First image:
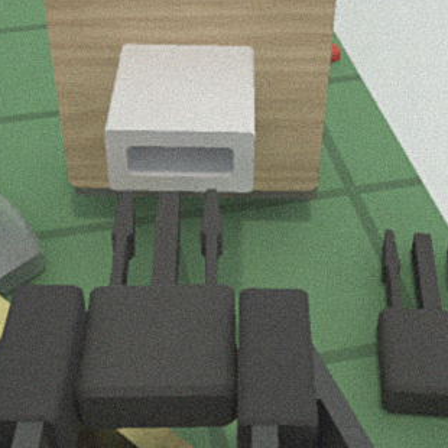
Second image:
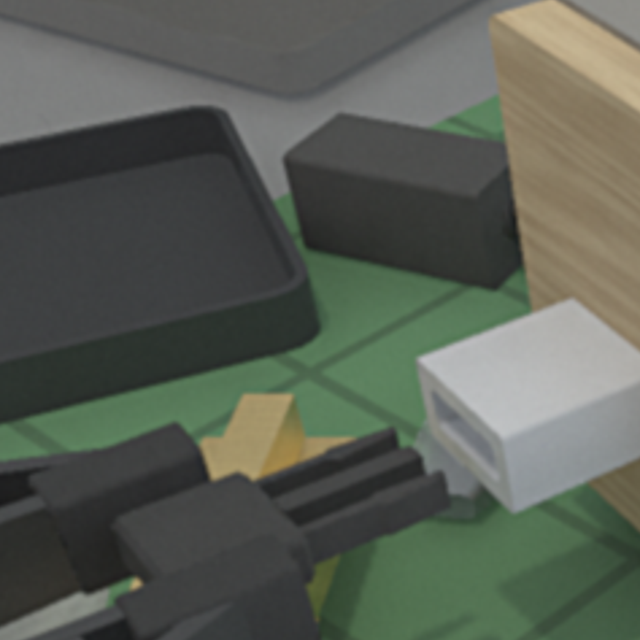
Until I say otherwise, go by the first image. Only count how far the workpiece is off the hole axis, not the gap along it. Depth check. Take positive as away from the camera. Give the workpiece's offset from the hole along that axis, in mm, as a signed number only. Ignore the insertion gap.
+3.7

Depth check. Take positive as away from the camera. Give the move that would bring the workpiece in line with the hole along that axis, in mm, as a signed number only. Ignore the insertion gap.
-3.7

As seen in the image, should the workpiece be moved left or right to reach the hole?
Right

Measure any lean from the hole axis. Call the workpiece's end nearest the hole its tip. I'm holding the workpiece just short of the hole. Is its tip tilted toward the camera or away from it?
Away from the camera.
